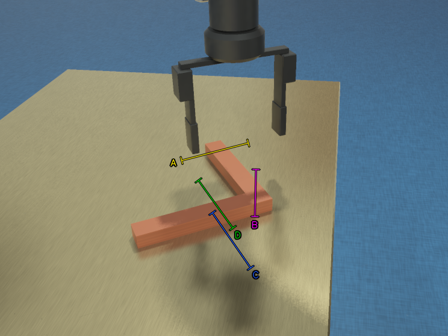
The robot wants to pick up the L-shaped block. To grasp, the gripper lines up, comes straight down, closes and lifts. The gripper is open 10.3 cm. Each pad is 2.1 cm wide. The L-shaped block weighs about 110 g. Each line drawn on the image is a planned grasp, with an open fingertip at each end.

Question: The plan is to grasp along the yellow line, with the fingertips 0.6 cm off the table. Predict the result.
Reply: It's held firmly, and lifts cleanly.
